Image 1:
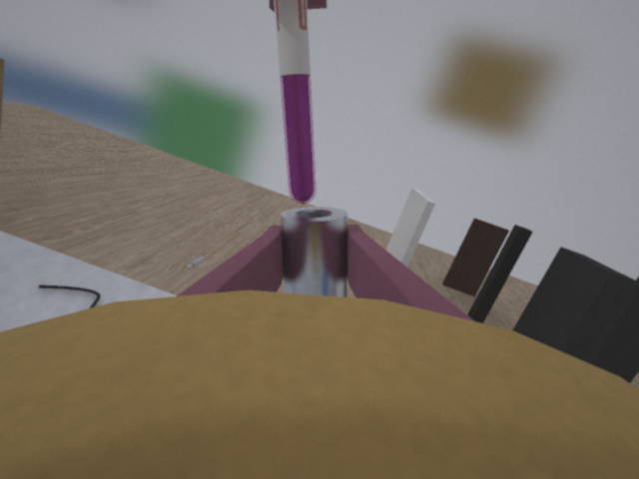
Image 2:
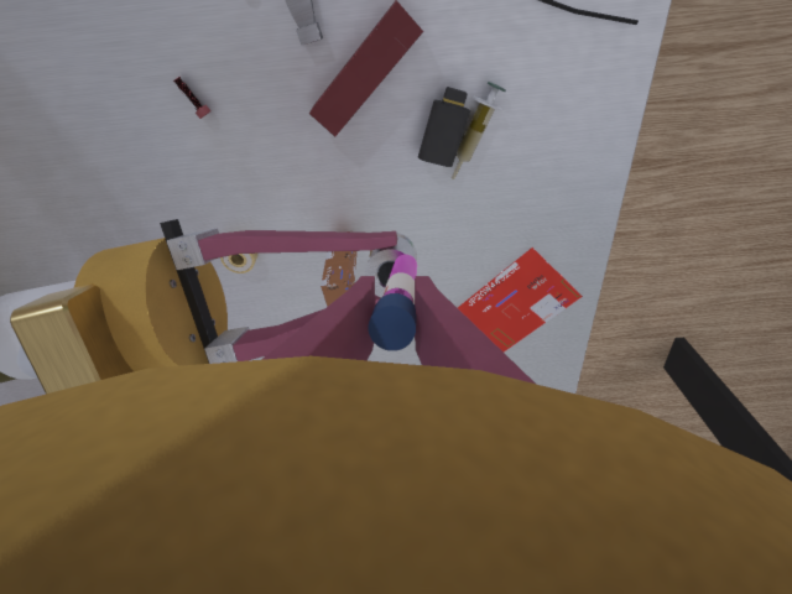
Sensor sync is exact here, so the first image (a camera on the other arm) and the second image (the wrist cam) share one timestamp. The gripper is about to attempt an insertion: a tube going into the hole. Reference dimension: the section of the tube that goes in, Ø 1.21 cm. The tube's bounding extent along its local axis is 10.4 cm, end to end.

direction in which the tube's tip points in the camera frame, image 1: [0.05, 0.95, 0.32]
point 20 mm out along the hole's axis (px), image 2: (389, 284)
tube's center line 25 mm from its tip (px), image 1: (299, 145)
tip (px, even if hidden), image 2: (406, 263)
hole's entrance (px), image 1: (314, 213)
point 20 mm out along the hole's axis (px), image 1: (313, 164)

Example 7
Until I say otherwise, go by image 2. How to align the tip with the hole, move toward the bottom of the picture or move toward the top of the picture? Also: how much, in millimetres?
6.8 mm down

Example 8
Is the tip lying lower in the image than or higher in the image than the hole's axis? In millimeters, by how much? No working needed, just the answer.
6.8 mm higher
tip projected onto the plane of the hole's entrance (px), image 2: (406, 262)
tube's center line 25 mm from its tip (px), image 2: (404, 273)
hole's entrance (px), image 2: (390, 274)
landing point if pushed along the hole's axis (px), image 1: (303, 208)

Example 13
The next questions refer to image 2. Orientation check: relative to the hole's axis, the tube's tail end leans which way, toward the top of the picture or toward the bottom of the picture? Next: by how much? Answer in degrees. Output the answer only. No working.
1° up
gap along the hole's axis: 2.4 mm
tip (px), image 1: (303, 203)

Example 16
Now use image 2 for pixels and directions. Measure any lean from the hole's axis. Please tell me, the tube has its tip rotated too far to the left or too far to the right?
Too far to the right.

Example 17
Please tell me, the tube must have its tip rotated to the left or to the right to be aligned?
To the left.

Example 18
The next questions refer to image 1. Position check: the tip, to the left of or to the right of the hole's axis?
left

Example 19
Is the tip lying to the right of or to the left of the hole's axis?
left
